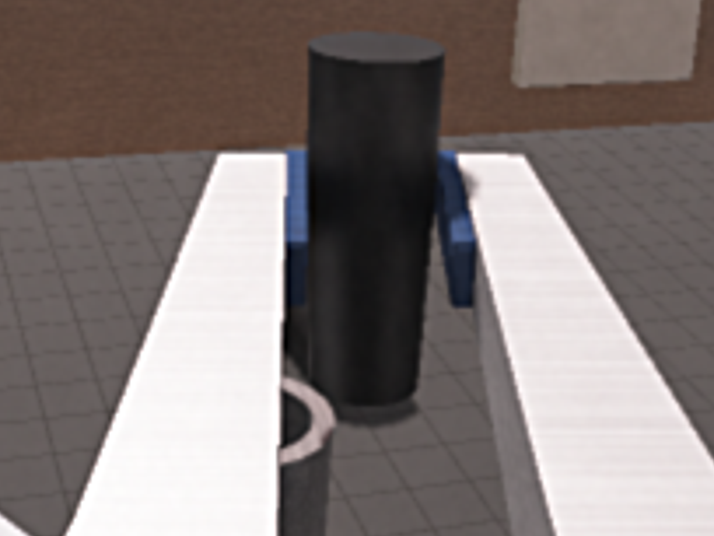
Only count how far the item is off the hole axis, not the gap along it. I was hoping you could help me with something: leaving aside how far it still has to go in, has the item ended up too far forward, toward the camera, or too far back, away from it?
forward

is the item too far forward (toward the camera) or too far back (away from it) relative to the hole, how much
too far forward, 1.1 mm

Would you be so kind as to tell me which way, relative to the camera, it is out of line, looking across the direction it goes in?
Toward the camera

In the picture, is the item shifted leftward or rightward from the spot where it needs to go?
It's shifted rightward.

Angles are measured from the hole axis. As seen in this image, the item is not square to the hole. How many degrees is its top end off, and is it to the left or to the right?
2 degrees, to the left

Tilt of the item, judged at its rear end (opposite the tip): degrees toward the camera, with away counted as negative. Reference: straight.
-5°

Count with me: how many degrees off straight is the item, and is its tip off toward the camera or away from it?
5 degrees, toward the camera.
